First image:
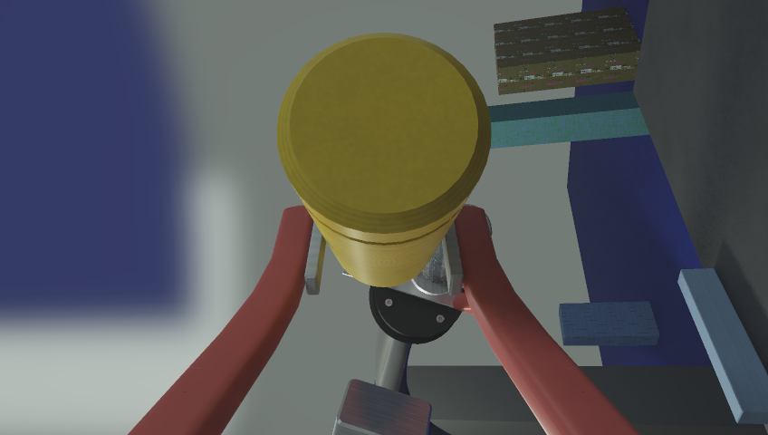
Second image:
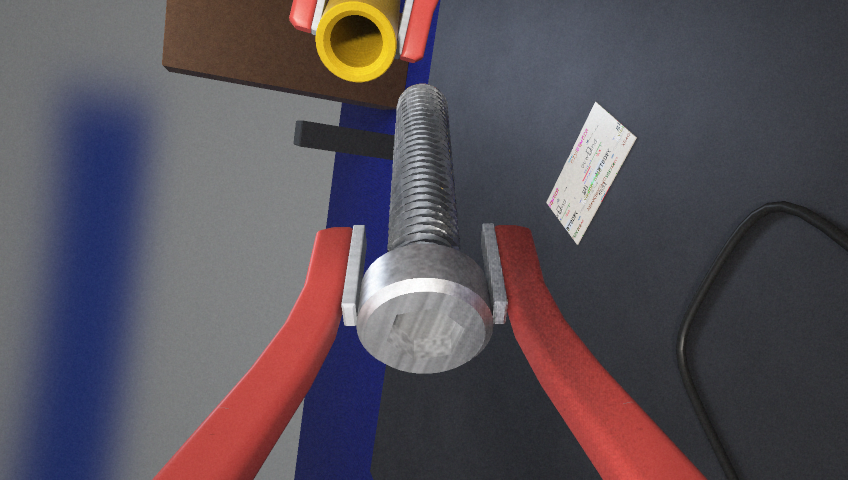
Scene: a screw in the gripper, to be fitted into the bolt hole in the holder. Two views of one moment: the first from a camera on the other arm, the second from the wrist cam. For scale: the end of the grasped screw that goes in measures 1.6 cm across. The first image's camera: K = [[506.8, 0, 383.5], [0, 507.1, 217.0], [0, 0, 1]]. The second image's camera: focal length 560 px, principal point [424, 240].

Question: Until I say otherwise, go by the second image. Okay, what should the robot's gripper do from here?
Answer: Move the screw 23 mm left and 9 mm to the near side. Then guide it straight in.
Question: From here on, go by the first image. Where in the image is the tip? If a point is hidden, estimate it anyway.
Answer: [466, 228]
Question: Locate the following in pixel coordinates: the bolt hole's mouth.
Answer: [384, 234]
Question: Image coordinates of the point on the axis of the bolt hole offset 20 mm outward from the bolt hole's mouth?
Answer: [384, 248]
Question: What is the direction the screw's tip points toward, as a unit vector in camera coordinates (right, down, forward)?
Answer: [0.00, -0.23, -0.97]
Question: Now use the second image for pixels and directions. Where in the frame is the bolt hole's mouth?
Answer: [356, 44]
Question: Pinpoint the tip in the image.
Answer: [422, 106]
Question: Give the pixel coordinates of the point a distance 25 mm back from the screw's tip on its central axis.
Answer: [422, 145]
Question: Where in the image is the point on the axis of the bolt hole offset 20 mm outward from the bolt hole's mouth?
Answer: [350, 67]
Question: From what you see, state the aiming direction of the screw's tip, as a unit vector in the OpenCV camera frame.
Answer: [-0.01, -0.62, 0.79]
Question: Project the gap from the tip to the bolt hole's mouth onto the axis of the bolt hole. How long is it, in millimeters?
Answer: 20 mm
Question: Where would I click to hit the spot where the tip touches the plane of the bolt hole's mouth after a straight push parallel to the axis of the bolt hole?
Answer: [421, 81]
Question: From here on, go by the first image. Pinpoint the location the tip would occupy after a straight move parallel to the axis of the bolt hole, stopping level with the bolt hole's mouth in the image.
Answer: [478, 212]
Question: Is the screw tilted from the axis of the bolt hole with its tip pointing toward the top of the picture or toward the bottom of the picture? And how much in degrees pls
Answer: 0°
